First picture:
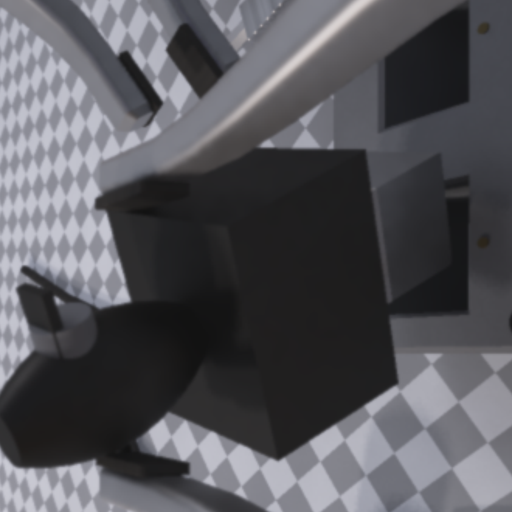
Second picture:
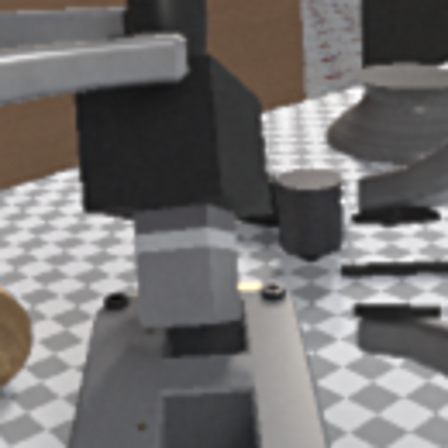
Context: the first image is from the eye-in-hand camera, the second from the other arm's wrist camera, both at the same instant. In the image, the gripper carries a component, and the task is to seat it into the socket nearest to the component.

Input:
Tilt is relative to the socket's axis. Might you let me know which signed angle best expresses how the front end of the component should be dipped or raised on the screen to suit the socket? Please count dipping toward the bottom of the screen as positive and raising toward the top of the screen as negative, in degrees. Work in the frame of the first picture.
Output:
+27°
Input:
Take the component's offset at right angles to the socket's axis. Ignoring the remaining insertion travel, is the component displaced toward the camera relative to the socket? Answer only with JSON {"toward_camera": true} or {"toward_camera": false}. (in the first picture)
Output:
{"toward_camera": true}
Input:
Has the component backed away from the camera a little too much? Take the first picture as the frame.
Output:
No
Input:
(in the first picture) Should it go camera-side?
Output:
No.
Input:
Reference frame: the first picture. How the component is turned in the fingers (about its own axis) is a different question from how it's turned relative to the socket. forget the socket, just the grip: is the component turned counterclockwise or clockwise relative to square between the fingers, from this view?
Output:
clockwise
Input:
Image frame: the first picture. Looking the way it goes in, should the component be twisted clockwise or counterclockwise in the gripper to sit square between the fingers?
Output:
It should be twisted counterclockwise in the gripper.
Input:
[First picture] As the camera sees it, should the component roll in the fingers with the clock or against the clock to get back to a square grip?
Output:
against the clock
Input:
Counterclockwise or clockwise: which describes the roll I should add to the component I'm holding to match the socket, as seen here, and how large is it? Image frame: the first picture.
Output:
Counterclockwise, 16°.
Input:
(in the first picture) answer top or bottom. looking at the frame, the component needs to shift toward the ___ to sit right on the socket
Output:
bottom
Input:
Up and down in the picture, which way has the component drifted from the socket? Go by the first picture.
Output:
Up
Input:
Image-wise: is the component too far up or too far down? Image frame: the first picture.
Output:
Too far up
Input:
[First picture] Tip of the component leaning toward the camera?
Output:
No
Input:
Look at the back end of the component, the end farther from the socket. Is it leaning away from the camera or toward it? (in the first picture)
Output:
Toward it
